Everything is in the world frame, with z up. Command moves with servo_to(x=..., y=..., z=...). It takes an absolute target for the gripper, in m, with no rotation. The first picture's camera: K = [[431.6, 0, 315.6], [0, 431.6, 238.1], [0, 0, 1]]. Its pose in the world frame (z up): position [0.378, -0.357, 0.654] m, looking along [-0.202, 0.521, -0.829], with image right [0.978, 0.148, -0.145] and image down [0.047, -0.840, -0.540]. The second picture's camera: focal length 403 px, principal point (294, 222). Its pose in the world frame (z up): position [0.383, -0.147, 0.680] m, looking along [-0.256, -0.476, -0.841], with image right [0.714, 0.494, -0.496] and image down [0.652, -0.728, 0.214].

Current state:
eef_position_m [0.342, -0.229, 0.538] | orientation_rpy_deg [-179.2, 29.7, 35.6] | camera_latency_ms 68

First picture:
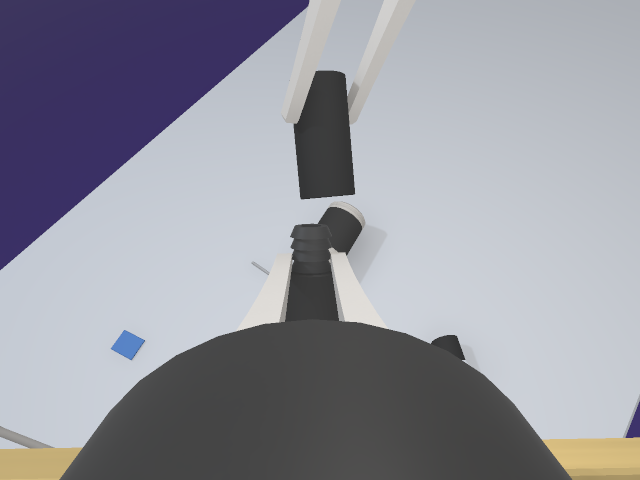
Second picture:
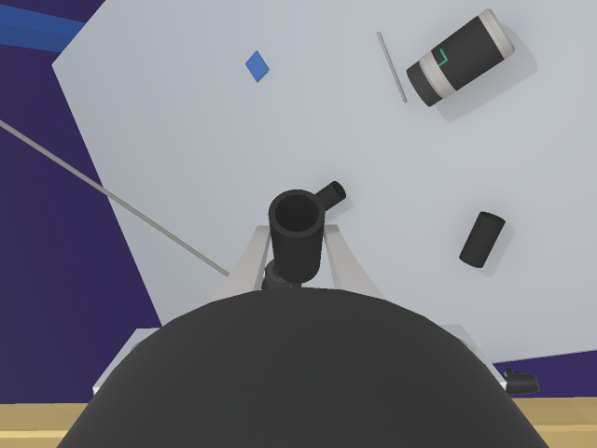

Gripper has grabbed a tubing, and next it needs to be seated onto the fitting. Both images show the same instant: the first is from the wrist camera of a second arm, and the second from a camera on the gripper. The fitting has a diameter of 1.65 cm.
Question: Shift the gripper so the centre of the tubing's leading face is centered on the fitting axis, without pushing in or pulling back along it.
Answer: servo_to(x=0.336, y=-0.233, z=0.542)
